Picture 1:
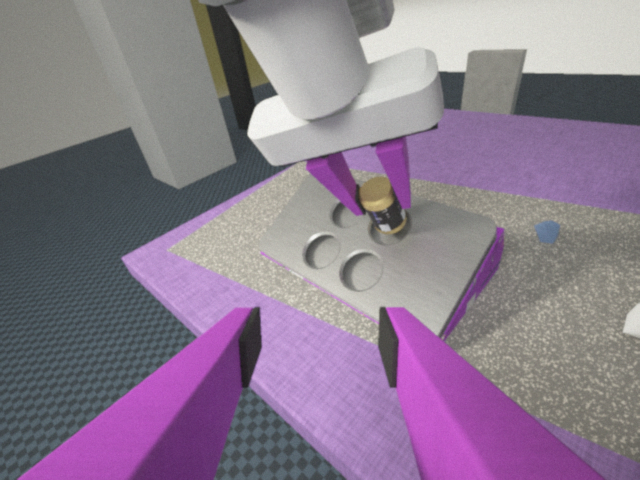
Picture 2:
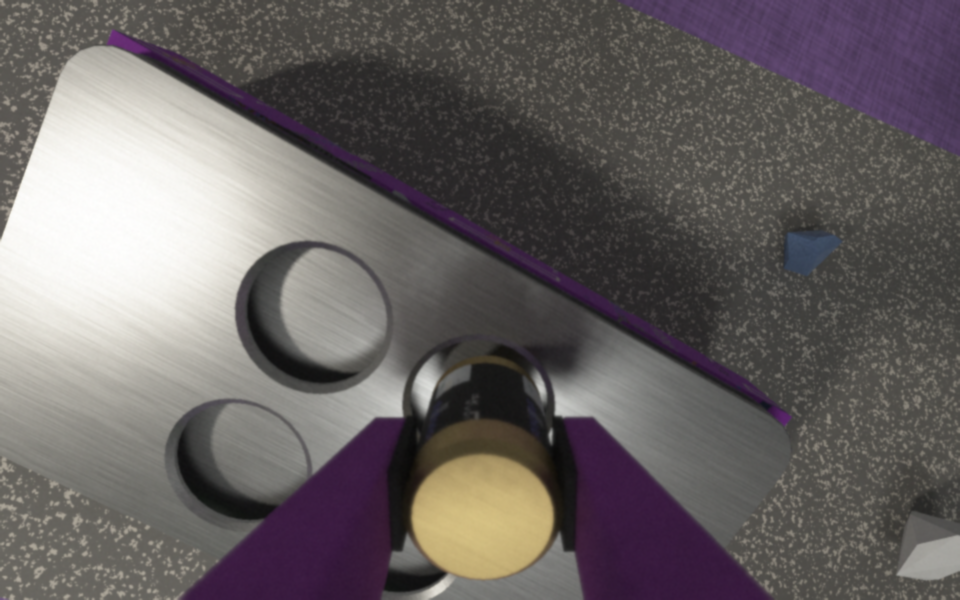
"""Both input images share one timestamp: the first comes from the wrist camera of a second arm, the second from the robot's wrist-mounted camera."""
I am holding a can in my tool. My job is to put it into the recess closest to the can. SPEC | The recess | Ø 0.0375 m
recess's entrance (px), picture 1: [389, 225]
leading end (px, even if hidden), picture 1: [390, 221]
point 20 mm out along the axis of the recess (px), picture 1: [383, 213]
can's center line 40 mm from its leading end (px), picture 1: [378, 195]
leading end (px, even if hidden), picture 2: [486, 405]
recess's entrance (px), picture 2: [478, 407]
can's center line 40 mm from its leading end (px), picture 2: [483, 492]
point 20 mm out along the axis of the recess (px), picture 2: [476, 443]
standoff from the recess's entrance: 3.3 mm
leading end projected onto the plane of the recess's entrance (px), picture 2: [486, 400]
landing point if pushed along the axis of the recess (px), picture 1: [391, 223]
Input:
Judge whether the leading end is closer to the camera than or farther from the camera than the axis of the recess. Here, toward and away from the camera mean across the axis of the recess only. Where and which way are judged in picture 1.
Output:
farther
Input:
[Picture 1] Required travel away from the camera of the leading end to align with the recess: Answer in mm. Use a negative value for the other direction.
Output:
-1.1
